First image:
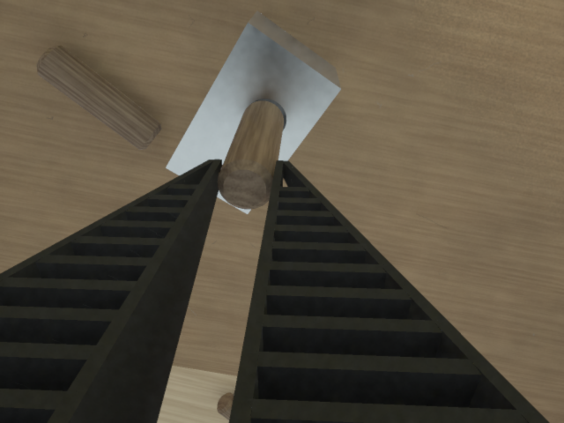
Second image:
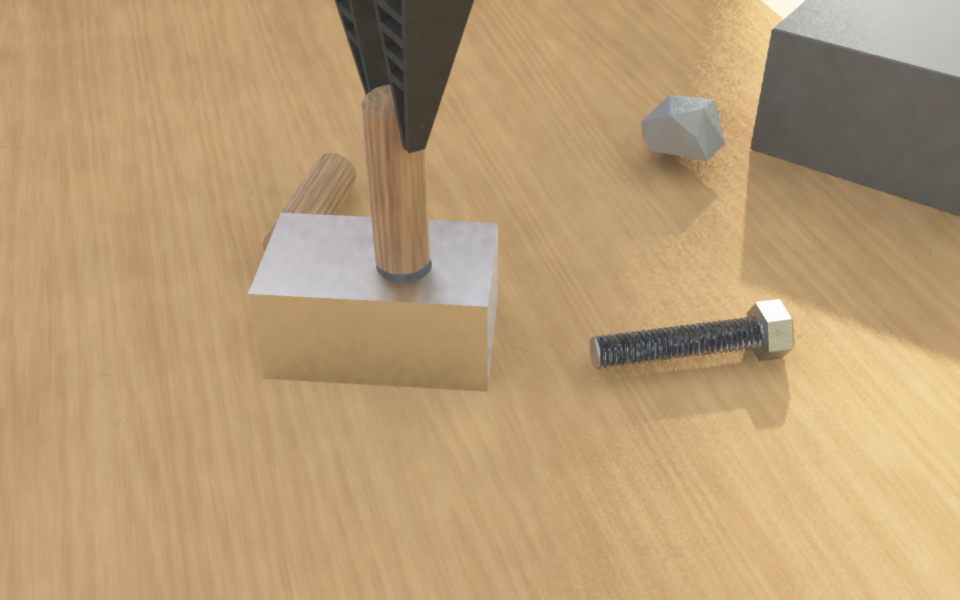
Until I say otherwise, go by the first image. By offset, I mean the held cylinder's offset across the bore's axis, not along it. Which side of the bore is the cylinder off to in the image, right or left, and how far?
Left, 0.8 mm

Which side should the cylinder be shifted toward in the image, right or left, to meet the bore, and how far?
Right, 0.8 mm

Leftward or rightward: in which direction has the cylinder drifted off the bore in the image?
Leftward
